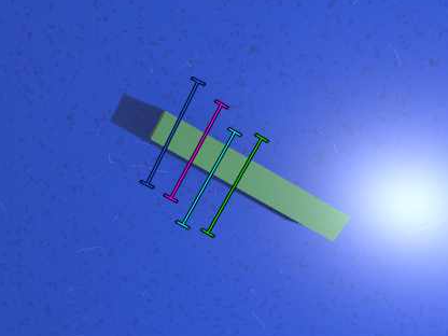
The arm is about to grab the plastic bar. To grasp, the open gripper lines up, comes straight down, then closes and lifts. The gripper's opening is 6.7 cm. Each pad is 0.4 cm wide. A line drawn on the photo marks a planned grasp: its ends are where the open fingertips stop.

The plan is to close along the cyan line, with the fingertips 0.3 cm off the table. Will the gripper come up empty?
No.
